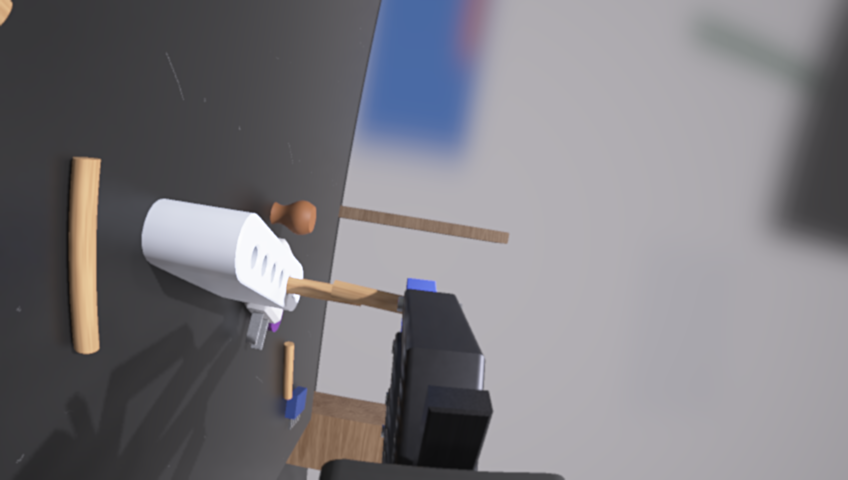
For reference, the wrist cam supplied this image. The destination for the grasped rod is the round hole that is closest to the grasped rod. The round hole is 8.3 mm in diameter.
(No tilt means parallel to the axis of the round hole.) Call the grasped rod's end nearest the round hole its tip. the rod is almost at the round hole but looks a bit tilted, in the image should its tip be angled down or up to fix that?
its tip should be angled down.
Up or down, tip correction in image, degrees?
Down 3.5°
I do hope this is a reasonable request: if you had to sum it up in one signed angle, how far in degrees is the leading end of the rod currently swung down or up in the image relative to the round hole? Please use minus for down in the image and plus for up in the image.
+3.5°
